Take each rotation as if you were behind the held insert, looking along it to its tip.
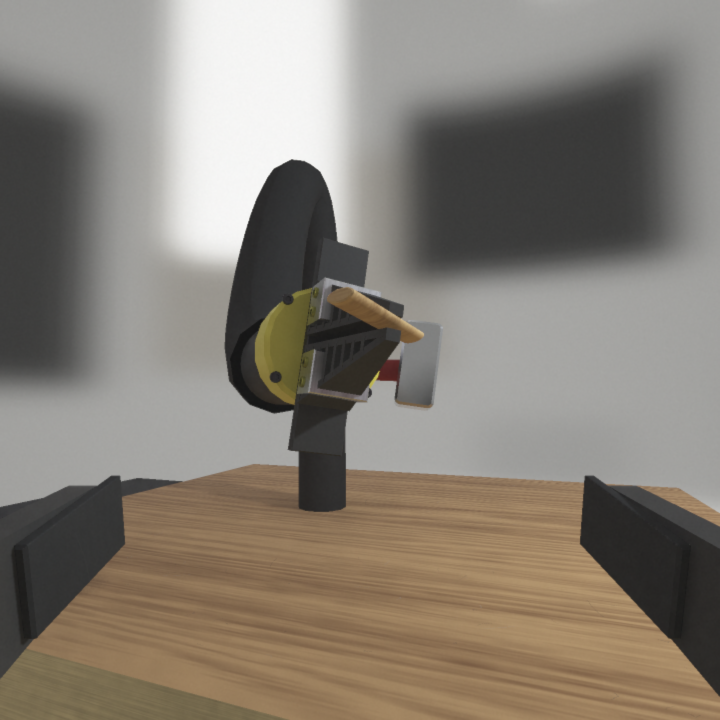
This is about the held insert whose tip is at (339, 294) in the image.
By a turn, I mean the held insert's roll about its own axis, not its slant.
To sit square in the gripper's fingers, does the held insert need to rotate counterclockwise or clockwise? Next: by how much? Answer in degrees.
counterclockwise, 13°
